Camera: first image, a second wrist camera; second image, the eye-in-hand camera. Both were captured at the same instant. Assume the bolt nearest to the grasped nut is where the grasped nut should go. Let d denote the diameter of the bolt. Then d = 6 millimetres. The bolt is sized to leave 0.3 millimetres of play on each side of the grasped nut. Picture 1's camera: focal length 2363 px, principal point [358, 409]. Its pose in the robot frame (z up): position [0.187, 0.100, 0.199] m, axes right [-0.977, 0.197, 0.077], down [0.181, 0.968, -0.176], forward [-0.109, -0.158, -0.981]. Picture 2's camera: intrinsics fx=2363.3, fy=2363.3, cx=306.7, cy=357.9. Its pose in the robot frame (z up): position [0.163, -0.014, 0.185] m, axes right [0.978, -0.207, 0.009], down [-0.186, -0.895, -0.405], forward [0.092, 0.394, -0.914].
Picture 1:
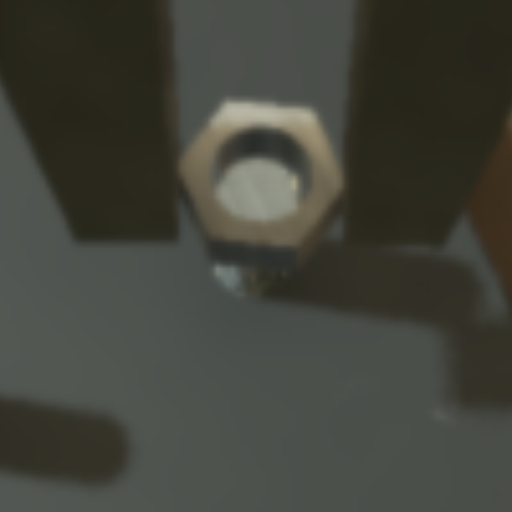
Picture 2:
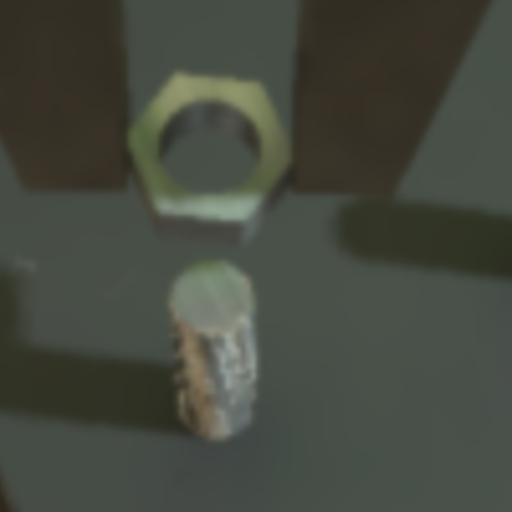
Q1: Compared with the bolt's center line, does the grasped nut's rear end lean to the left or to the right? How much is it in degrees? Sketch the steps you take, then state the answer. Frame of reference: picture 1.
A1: Lower end at [261, 203]
10 mm back along its center line: [262, 142]
If it were straight, that would be at [267, 161]
The difference has a component of 5.3 px to the left
At about 15.99 px/mm, that's 5.3 / 15.99 = 0.3 mm
Its rear end leans asin(0.3 / 10) = 2° that way, so its lower end points to the right
Final answer: Left, 2°
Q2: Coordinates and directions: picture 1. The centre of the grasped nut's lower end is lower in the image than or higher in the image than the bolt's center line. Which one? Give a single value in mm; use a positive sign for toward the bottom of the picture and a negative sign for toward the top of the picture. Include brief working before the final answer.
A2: Lower end at [261, 203], bolt at [258, 196]
Gap along the axis ≈ 11.2 mm
Pushed straight on, it lands at [255, 244]
Its miss has a component of 48.0 px toward the bottom of the picture
Scale that way ≈ 13.59 px/mm
Offset = 48.0 / 13.59 = 3.5 mm
Final answer: 3.5
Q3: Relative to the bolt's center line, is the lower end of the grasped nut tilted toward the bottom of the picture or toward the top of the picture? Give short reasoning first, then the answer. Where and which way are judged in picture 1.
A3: Lower end at [261, 203]
10 mm back along its center line: [262, 142]
If it were straight, that would be at [267, 161]
The difference has a component of 18.4 px toward the top of the picture
At about 15.43 px/mm, that's 18.4 / 15.43 = 1.2 mm
Its rear end leans asin(1.2 / 10) = 7° that way, so its lower end points toward the bottom of the picture
Final answer: Down
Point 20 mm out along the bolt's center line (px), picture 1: [270, 112]
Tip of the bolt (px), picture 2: [211, 296]
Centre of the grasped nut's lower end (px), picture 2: [209, 176]
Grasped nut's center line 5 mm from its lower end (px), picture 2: [209, 147]
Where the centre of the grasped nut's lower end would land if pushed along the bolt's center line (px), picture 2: [214, 251]
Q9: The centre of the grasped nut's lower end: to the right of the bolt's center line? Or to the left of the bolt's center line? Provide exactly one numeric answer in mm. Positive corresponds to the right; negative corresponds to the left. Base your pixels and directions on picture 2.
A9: 0.4
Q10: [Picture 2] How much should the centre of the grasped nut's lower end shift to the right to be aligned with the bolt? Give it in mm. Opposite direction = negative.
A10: -0.4
